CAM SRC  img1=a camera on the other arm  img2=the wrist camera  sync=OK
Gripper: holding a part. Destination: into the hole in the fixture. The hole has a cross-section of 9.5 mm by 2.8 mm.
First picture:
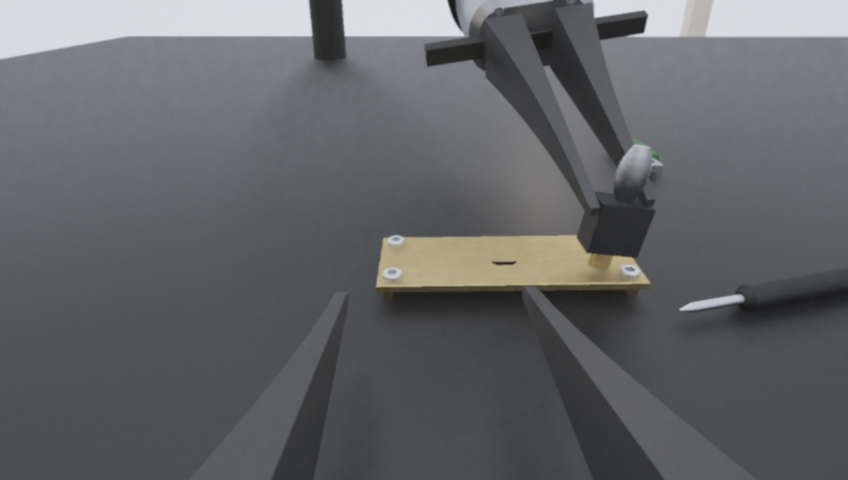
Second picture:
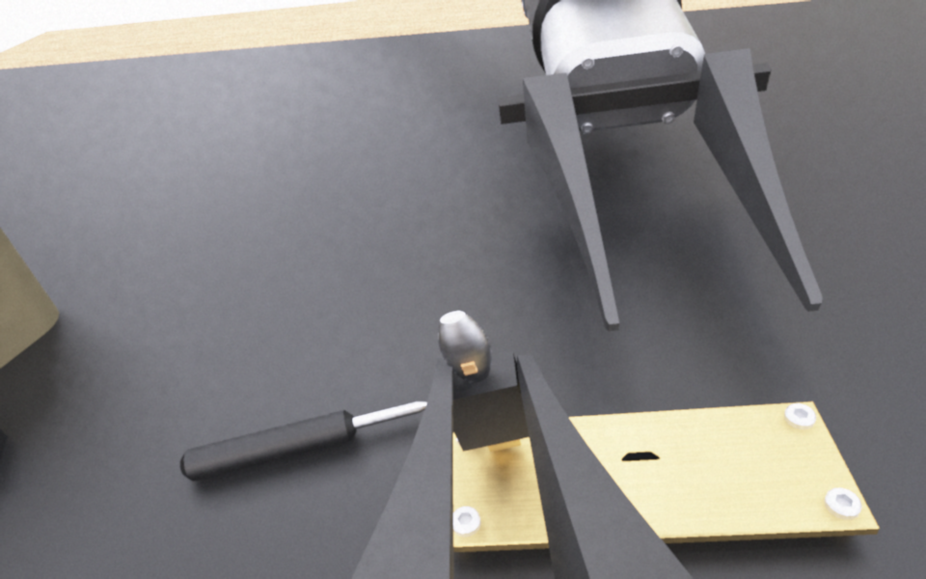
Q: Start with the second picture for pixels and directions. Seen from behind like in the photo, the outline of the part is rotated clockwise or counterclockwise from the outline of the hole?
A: counterclockwise
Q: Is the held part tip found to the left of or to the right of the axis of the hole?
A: left
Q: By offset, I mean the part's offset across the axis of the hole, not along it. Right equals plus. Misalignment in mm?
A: -33.5 mm
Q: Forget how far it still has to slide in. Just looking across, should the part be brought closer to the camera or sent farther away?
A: closer
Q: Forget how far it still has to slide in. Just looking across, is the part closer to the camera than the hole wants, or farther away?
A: farther away
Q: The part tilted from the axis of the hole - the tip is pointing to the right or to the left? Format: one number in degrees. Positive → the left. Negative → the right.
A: -9
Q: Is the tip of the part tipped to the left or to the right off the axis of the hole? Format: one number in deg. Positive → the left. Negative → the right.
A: -9
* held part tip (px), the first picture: (599, 267)
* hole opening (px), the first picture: (504, 263)
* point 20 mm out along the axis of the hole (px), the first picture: (507, 214)
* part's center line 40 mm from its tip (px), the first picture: (636, 162)
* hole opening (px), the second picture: (640, 456)
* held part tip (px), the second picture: (505, 446)
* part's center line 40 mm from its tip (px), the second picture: (459, 335)
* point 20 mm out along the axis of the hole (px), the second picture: (643, 402)
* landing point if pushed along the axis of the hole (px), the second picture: (505, 447)
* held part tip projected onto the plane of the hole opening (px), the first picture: (598, 269)
